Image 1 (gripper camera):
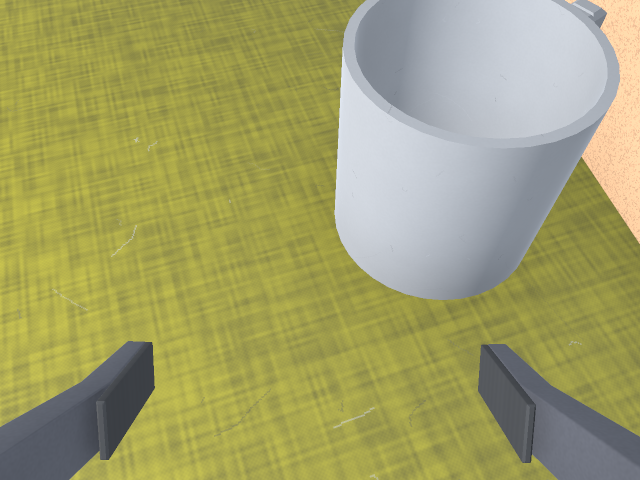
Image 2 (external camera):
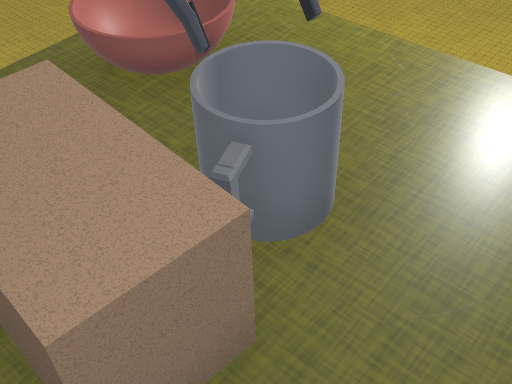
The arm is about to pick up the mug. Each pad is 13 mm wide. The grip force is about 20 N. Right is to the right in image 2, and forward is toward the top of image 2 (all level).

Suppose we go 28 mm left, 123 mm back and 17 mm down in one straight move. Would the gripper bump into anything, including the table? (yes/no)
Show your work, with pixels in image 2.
Path of the gripper's tip: (261, 33) to (213, 168)
Height above the table: 56 mm to 39 mm
After 86 mm, a finger hits the mug at (292, 94).
Answer: yes
